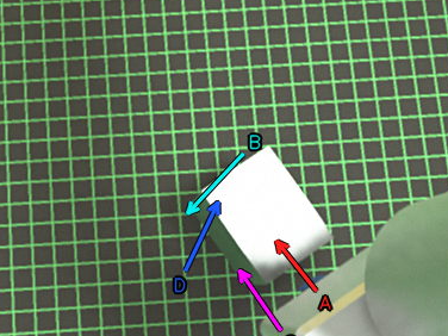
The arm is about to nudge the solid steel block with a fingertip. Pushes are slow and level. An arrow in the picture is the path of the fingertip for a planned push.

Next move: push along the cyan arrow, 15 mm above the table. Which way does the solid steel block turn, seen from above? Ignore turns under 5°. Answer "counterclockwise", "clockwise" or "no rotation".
counterclockwise
